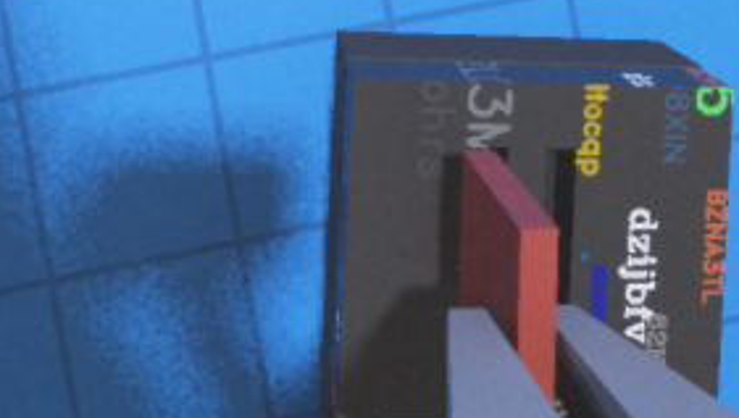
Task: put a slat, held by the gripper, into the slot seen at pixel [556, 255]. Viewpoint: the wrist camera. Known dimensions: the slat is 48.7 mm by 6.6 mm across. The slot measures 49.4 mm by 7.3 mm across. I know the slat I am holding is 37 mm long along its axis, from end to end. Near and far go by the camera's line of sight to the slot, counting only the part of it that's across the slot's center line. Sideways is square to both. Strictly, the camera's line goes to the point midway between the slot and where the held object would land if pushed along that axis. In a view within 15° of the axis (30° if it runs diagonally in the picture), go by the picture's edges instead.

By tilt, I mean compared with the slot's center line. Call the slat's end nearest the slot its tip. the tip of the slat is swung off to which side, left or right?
left

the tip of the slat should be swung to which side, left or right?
right

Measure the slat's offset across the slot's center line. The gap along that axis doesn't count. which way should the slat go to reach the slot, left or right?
right

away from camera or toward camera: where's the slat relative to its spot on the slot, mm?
toward camera, 18.1 mm

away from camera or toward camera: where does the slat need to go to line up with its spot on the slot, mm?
away from camera, 18.1 mm

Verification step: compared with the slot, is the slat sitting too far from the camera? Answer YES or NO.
NO
